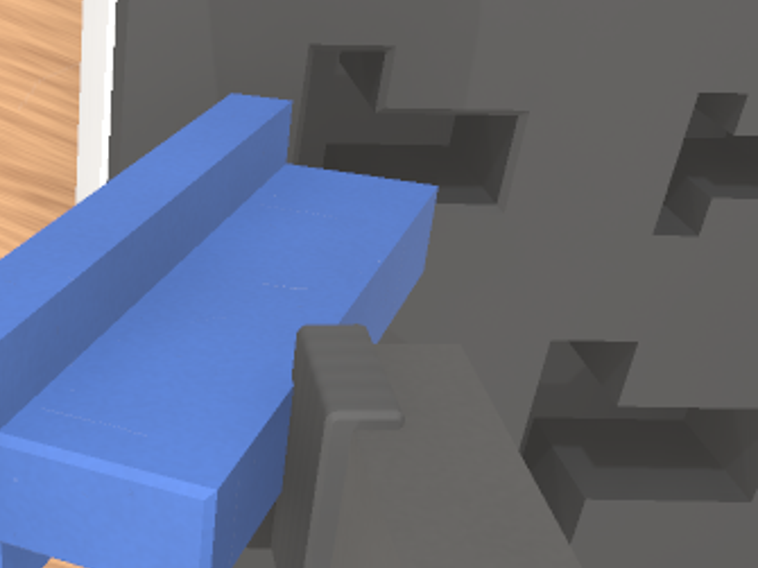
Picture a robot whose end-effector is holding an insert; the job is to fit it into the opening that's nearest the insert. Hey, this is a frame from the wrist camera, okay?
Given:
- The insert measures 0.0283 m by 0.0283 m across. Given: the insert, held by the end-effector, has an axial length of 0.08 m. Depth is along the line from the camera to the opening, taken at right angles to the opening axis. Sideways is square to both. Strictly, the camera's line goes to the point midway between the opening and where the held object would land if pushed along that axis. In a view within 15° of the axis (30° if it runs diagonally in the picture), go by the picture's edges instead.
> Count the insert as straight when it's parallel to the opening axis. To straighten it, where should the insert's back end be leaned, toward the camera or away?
It should be leaned away from the camera.
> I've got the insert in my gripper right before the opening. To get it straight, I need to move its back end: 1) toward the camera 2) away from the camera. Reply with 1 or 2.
2
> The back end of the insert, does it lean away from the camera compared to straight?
No
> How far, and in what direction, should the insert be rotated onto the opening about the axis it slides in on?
2 degrees clockwise
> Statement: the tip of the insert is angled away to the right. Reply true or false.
true
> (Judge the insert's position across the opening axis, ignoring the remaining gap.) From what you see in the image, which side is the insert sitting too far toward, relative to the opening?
The left
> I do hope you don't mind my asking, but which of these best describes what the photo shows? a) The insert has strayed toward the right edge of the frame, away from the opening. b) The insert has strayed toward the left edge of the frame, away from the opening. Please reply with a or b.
b
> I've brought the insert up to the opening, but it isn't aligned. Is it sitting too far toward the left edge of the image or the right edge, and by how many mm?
The left edge, 12.1 mm
